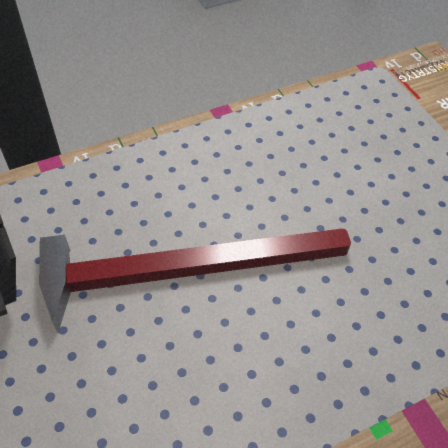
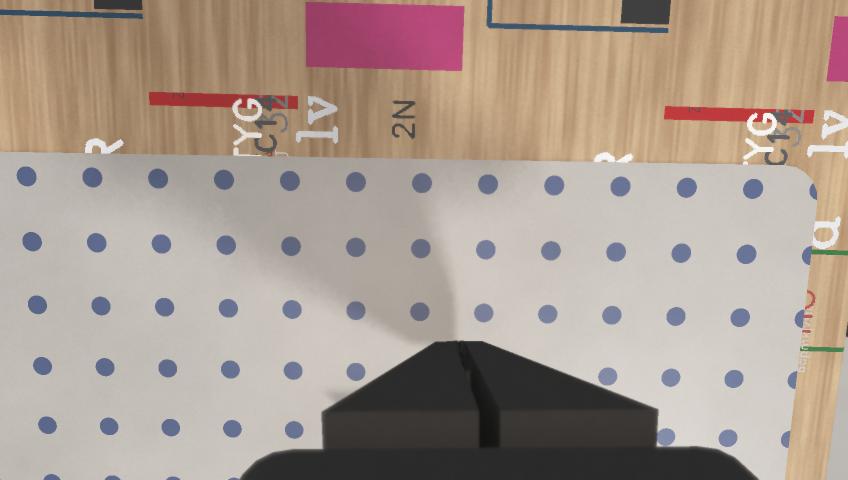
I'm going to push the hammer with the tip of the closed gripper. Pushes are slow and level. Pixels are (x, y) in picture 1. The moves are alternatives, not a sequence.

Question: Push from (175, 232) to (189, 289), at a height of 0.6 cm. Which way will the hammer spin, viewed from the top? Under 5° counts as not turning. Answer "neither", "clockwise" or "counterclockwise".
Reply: clockwise

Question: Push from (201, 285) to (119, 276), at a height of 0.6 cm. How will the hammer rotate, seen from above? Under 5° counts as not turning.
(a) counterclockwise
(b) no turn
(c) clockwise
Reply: a

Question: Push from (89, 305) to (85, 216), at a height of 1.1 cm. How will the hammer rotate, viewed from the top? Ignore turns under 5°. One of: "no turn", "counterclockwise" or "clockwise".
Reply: counterclockwise

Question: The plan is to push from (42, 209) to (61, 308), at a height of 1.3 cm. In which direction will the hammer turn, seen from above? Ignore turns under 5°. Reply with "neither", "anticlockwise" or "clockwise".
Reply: anticlockwise

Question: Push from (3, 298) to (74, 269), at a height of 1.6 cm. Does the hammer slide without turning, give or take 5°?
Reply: Yes.

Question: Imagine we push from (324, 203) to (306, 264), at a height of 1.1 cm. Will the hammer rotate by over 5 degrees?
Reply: Yes

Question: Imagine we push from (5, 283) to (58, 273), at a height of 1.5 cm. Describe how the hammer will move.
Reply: It slides along with almost no turn.
